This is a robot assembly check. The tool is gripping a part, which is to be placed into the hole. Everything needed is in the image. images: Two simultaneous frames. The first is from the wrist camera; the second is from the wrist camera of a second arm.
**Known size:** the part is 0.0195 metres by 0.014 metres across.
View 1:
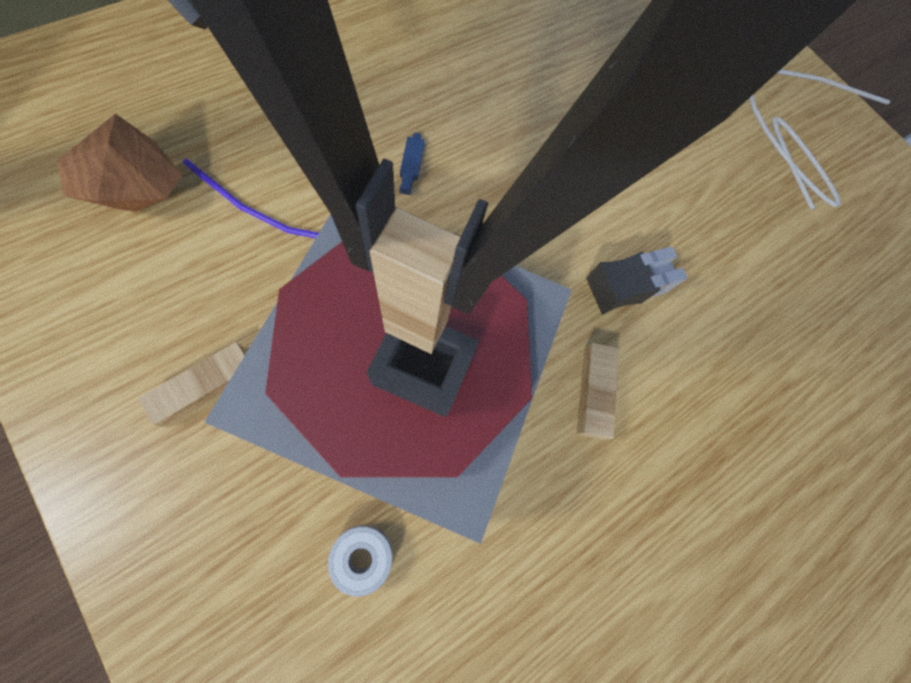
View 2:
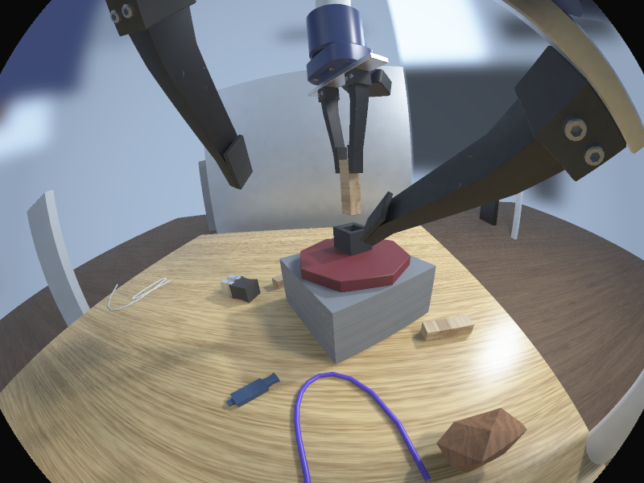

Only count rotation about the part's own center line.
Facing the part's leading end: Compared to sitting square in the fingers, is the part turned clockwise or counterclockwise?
Counterclockwise

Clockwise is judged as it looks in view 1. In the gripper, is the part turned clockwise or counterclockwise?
Clockwise

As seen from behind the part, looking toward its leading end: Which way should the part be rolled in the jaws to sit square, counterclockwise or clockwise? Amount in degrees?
Counterclockwise, 2°
